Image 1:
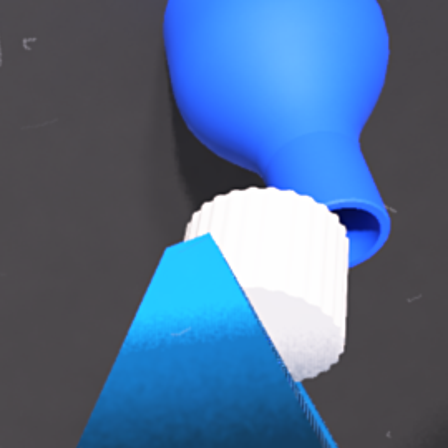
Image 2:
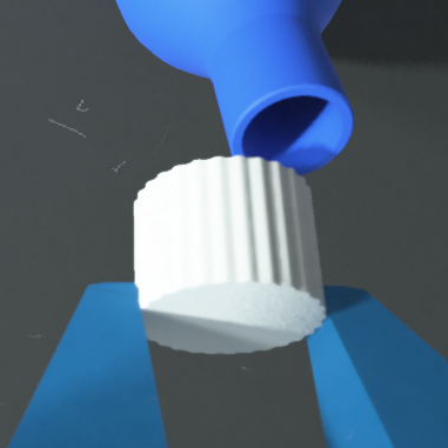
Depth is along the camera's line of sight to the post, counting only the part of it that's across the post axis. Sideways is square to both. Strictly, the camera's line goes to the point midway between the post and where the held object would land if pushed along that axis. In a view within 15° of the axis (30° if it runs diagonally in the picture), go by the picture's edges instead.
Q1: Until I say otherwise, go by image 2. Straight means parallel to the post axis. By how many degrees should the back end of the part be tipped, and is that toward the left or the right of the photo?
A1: 9°, toward the right.

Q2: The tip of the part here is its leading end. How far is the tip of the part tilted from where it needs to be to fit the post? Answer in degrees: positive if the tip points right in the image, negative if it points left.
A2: +9°

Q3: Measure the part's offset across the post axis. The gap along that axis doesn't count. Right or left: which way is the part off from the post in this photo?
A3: It's off to the left.

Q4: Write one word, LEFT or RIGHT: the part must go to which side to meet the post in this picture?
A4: RIGHT

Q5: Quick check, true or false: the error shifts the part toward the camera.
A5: False

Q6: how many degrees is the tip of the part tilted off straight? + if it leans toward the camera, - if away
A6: +13°

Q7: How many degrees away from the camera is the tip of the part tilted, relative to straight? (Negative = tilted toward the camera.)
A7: -13°
